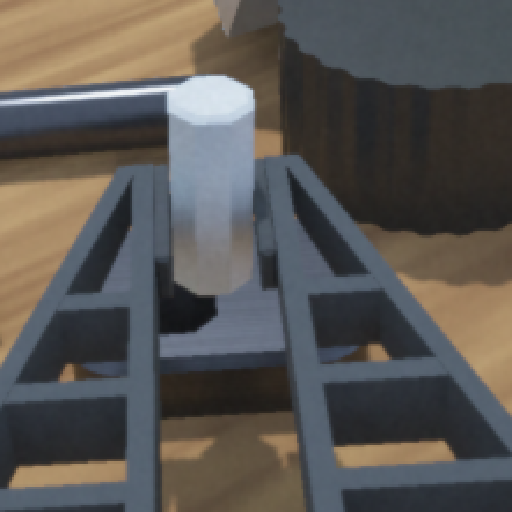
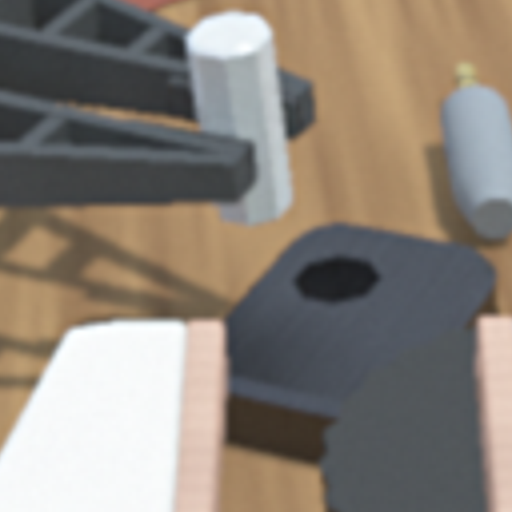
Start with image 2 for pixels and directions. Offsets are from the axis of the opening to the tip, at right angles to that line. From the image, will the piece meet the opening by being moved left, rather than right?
No

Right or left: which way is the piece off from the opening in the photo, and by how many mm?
Left, 9.5 mm

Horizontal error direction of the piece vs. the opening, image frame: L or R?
L

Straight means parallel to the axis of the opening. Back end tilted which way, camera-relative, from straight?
Toward the camera.
